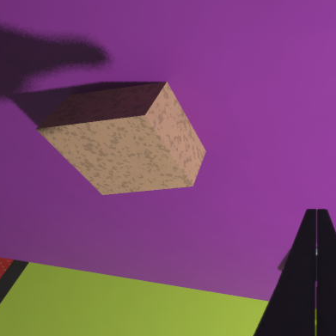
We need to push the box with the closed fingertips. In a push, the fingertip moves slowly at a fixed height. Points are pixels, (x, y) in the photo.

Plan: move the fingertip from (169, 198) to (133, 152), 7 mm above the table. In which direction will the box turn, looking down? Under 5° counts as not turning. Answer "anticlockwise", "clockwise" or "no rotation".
clockwise
